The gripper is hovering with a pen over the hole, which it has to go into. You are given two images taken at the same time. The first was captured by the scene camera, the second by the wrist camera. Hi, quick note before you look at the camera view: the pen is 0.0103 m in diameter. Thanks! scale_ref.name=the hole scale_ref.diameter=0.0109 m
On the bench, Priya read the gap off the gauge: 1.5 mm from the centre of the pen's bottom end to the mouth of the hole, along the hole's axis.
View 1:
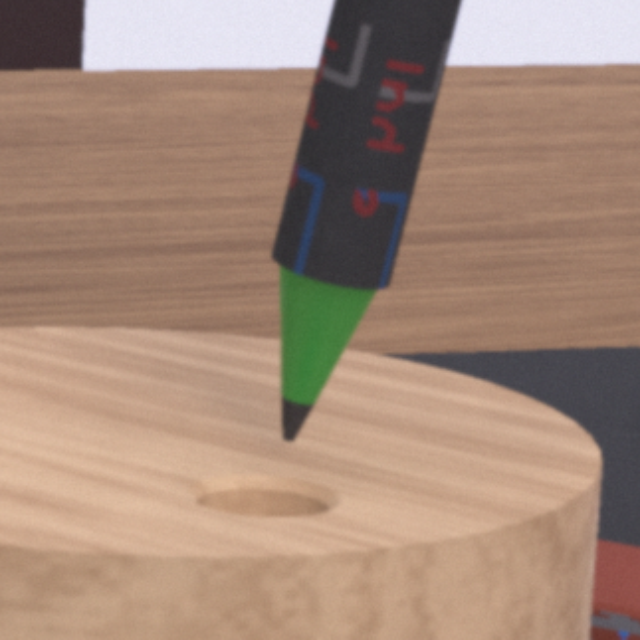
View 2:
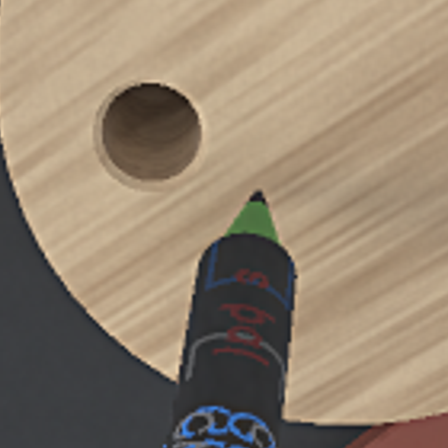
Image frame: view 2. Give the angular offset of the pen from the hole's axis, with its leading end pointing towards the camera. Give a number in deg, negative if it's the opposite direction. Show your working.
Leading end at (258, 194)
30 mm back along its center line: (234, 364)
If it were straight, that would be at (271, 325)
The difference has a component of 41.5 px farther from the camera
At about 9.32 px/mm, that's 41.5 / 9.32 = 4.5 mm
Its rear end leans asin(4.5 / 30) = 9° that way, so its leading end points closer to the camera
Final answer: 9

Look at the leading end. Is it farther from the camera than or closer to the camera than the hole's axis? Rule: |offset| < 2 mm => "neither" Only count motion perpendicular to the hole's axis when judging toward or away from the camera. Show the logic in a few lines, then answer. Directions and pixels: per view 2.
View 2: leading end at (258, 194), hole at (151, 136)
View 1: leading end at (288, 439), hole at (263, 495)
Let g be the gap along the axis, d the offset away from view 2's camera, and s the offset to the right in view 2
s ≈ 11.5 mm
In view 2 it looks 5.2 mm out along the axis: 0.36 g + 0.93 d - 0.09 s = 5.2
In view 1 it looks 4.8 mm out along the axis: 0.97 g + 0.09 d + 0.25 s = 4.8
Solving: g = 1.4 mm, d = 6.2 mm
Final answer: farther

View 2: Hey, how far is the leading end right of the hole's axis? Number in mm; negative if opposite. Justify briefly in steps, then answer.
Leading end at (258, 194), hole at (151, 136)
Gap along the axis ≈ 1.5 mm
Pushed straight in, it lands at (257, 188)
Its miss has a component of 105.1 px right
Scale that way ≈ 9.1 px/mm
Offset = 105.1 / 9.1 = 11.5 mm
Final answer: 11.5

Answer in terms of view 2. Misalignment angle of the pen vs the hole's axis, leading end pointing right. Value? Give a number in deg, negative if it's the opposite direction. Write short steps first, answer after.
Leading end at (258, 194)
30 mm back along its center line: (234, 364)
If it were straight, that would be at (271, 325)
The difference has a component of 36.7 px left
At about 10.48 px/mm, that's 36.7 / 10.48 = 3.5 mm
Its rear end leans asin(3.5 / 30) = 7° that way, so its leading end points right
Final answer: 7
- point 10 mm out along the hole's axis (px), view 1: (270, 374)
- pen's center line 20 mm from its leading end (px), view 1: (343, 217)
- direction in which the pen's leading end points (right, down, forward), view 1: [-0.23, 0.95, 0.21]
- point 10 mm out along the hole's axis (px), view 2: (149, 173)
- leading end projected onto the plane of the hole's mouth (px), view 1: (287, 457)

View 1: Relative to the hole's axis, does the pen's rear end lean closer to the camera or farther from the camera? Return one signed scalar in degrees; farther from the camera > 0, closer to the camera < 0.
-3
